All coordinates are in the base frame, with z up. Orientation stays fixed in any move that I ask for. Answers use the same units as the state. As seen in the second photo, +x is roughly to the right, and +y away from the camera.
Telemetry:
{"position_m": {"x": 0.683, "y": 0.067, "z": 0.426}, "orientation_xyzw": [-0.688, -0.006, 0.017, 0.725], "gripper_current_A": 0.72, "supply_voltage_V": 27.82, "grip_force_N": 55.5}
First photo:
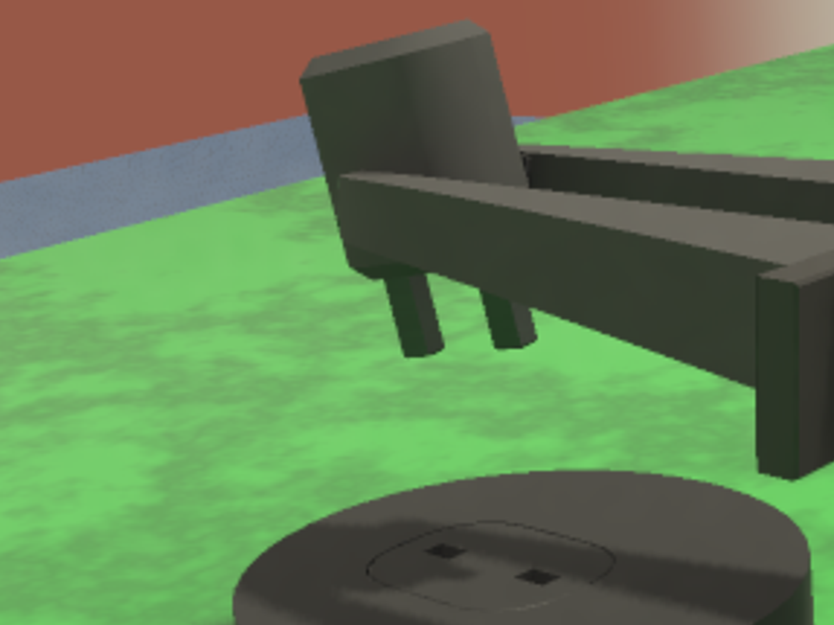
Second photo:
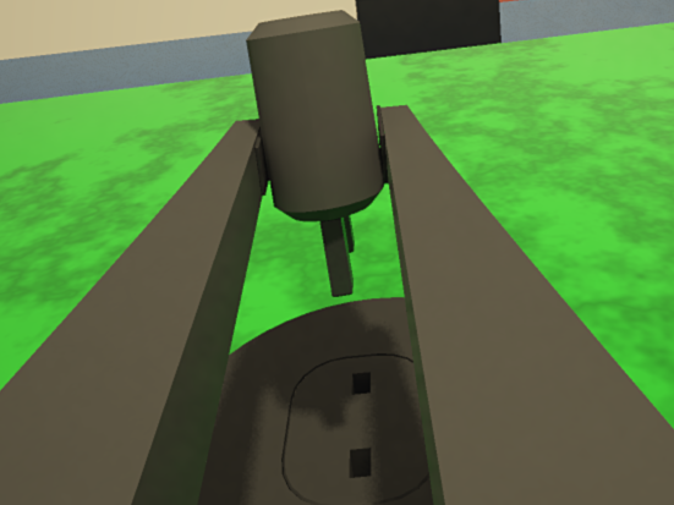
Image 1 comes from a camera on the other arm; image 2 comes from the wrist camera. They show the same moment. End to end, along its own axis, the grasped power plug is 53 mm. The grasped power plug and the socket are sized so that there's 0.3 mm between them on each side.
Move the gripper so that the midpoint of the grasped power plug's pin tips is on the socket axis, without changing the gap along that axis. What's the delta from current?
{"x": 0.000, "y": -0.001, "z": 0.000}
